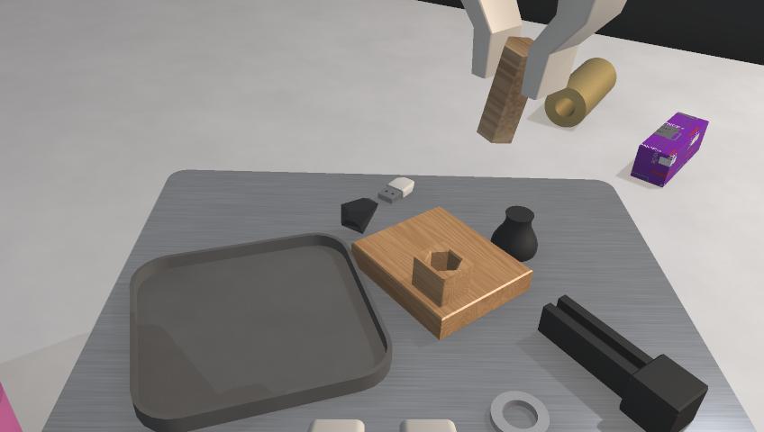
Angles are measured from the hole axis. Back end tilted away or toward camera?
toward
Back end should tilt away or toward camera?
away
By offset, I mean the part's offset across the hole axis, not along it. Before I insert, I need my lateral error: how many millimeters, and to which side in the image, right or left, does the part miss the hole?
16.6 mm, right
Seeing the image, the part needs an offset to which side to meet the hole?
The left
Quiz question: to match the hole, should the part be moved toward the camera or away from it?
Away from it
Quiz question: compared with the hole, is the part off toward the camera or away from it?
Toward it
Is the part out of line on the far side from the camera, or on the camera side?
On the camera side, 15.5 mm.
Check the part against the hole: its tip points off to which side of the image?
Left
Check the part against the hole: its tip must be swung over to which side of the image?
Right
